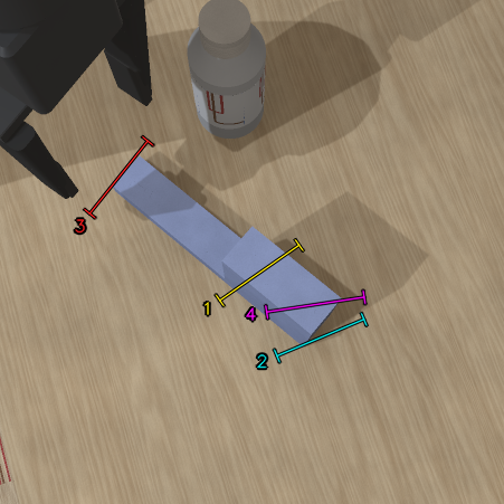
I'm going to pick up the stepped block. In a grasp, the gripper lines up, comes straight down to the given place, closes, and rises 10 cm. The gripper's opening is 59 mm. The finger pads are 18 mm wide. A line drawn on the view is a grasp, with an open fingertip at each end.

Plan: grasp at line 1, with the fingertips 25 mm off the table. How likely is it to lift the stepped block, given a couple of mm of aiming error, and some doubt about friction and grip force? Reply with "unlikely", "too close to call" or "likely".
likely
